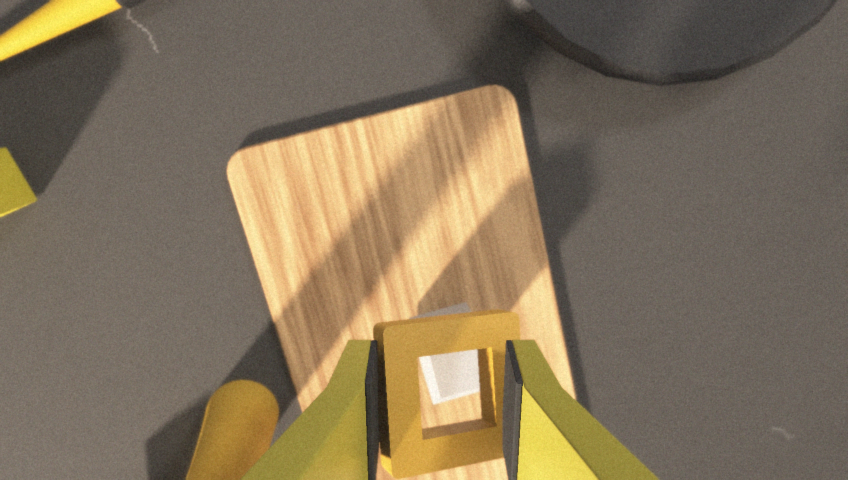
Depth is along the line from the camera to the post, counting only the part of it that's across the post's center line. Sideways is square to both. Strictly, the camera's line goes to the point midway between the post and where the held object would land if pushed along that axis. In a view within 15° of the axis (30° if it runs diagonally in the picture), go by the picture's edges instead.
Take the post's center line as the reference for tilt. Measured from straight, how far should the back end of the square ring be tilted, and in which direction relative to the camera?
7°, away from the camera
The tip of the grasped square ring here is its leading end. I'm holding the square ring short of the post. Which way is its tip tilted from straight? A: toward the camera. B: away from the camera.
B
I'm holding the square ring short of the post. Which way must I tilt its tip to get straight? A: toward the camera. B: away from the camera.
A
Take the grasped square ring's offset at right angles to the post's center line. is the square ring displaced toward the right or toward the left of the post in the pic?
toward the left
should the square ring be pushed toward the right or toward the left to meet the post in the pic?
toward the right
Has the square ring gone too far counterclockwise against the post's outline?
No
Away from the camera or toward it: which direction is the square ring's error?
Toward the camera.
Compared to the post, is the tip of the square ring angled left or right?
Left.
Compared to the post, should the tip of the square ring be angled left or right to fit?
Right.
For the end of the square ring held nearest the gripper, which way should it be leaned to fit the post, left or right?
left
